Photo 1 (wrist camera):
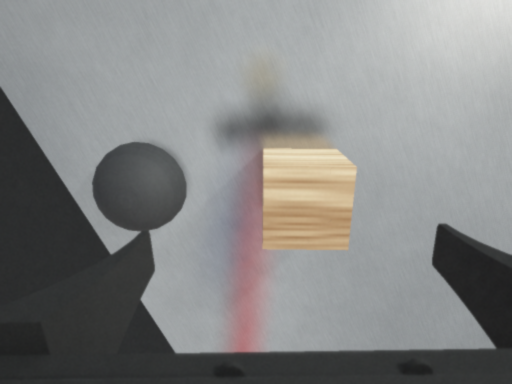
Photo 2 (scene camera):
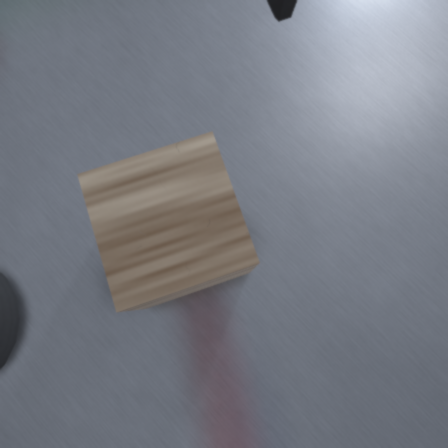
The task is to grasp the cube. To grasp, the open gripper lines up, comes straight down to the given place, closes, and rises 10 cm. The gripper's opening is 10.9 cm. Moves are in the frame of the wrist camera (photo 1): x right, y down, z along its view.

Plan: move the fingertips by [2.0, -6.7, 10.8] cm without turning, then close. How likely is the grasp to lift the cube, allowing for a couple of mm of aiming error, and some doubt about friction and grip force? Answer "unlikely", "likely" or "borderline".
unlikely

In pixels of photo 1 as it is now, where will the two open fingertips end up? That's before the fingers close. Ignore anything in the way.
[227, 130] and [380, 125]

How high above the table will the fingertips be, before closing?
1.3 cm

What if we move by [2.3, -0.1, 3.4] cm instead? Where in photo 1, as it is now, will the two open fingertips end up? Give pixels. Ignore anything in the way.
[220, 236] and [443, 230]

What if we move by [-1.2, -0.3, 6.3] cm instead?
[164, 225] and [353, 221]

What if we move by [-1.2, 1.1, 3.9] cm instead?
[152, 258] and [368, 253]

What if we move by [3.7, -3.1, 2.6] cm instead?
[247, 175] and [483, 168]

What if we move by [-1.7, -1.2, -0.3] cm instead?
[104, 219] and [392, 212]

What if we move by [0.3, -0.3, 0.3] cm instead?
[162, 242] and [437, 236]
